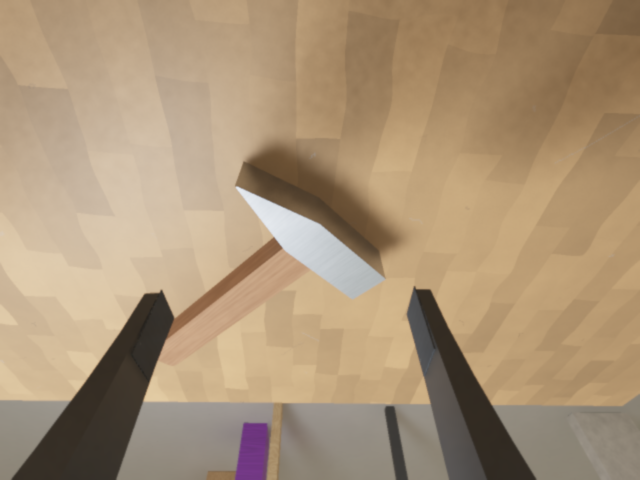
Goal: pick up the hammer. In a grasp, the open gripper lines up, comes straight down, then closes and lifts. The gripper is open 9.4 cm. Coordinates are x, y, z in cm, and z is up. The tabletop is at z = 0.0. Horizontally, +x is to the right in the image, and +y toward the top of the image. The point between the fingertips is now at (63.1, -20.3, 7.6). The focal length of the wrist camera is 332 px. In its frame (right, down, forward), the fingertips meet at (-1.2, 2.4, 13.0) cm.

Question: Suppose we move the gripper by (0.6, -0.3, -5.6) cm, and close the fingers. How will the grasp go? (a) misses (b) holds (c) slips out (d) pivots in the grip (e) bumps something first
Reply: b

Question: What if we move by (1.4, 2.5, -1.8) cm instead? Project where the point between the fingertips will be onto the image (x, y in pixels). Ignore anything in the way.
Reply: (323, 224)

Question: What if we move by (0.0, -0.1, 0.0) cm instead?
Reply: (290, 304)

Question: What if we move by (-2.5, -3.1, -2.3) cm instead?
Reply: (246, 308)

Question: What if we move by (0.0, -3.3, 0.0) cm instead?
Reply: (294, 349)

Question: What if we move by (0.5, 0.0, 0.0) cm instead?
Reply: (303, 302)

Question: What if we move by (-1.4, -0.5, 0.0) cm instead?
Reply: (255, 311)

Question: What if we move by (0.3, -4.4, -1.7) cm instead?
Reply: (302, 331)
